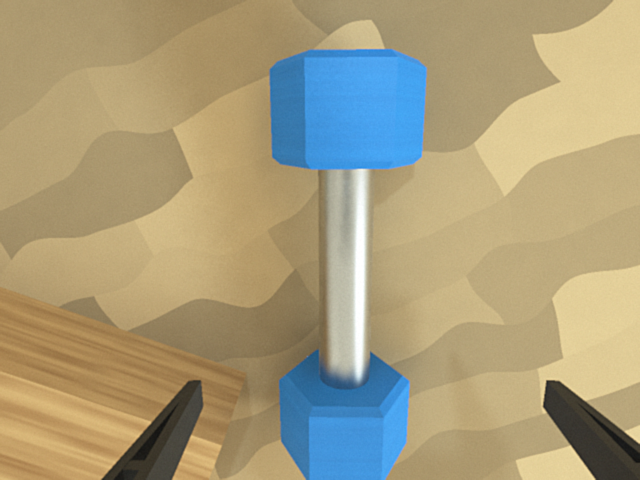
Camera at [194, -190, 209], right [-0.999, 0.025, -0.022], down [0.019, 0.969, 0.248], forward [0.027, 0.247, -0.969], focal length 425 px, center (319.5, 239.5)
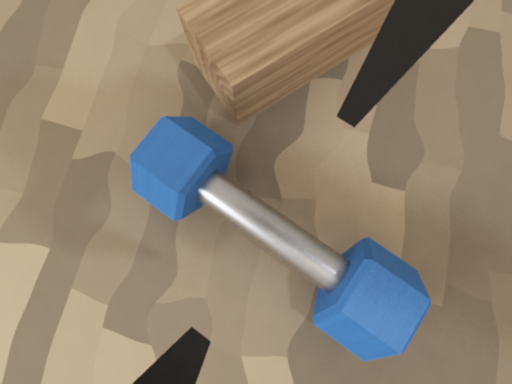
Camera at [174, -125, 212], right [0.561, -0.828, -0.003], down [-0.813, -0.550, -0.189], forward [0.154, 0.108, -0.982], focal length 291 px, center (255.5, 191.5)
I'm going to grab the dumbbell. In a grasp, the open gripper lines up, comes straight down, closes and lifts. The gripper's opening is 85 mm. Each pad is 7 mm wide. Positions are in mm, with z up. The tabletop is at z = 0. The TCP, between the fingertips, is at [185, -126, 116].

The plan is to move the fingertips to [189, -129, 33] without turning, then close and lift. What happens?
It slips out of the fingers as they lift.
